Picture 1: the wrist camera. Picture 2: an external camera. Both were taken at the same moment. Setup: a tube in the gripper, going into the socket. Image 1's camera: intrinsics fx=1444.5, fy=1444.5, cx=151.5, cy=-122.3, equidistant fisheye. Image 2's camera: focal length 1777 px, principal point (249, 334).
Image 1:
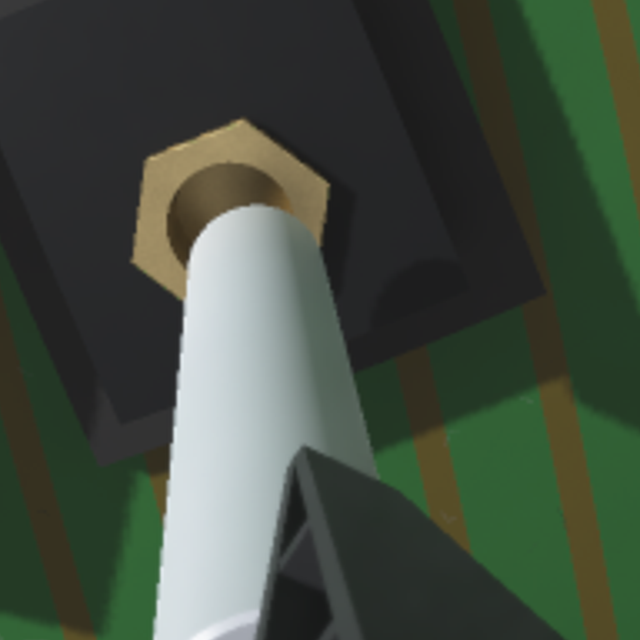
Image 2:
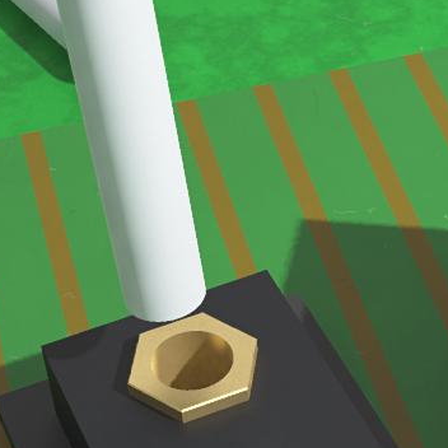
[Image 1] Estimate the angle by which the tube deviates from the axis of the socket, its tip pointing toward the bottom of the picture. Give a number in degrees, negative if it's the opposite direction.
-3
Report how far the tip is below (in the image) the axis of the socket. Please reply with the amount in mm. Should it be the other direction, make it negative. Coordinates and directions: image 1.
3.4
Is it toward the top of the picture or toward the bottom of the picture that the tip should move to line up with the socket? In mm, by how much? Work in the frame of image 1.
Up, 3.4 mm
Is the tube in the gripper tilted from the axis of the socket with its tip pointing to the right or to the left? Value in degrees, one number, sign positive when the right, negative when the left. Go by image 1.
-3
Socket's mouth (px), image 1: (230, 225)
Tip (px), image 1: (256, 270)
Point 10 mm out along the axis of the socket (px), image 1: (227, 235)
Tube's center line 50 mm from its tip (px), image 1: (264, 372)
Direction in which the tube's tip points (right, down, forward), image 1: [0.05, 0.00, 1.00]
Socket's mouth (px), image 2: (192, 360)
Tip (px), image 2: (165, 294)
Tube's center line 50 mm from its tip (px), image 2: (133, 142)
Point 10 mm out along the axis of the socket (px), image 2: (188, 334)
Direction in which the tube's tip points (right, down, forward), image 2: [0.12, 0.74, 0.66]
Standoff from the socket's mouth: 22.2 mm
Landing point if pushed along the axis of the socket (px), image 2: (173, 352)
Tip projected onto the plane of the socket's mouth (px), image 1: (259, 243)
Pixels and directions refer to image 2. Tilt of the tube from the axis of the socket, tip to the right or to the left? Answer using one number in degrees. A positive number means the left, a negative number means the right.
-3
